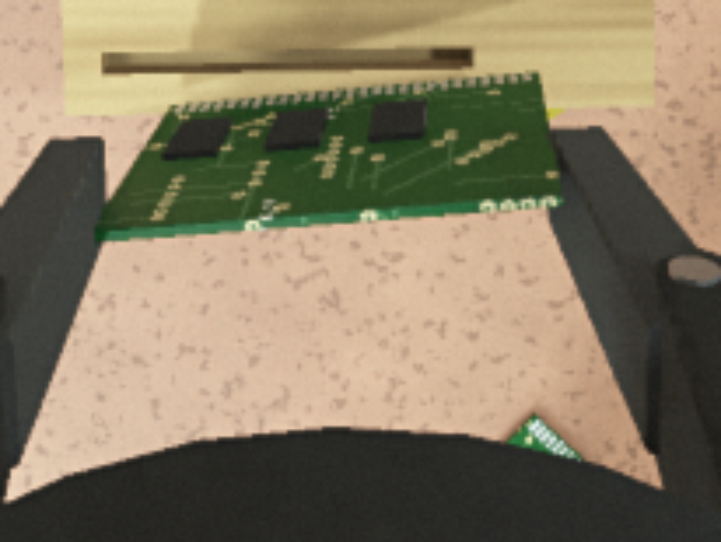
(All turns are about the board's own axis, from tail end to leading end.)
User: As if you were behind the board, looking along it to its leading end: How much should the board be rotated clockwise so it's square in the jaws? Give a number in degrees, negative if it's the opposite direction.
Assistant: +7
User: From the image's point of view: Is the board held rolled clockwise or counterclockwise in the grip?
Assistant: counterclockwise
